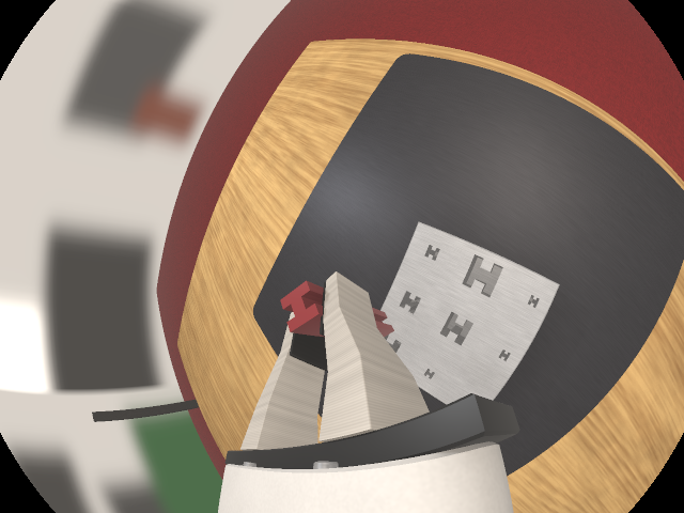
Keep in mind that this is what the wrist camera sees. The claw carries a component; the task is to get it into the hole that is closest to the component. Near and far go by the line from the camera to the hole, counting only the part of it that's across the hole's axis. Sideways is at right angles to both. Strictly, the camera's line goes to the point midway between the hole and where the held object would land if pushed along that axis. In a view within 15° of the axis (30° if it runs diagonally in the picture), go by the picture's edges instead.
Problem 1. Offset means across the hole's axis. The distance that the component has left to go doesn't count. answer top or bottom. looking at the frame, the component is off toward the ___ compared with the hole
bottom

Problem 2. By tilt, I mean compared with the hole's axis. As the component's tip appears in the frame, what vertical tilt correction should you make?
Tip tilted up

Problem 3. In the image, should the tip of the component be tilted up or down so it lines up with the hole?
up

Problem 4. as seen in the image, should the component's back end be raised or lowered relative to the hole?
it should be lowered.

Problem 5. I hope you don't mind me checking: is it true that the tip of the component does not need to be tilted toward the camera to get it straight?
No

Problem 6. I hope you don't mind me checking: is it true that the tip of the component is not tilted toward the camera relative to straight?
Yes

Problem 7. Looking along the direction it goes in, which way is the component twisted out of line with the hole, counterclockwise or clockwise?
It's twisted 28° clockwise out of line.

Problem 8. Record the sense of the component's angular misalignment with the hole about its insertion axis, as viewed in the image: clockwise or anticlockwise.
clockwise
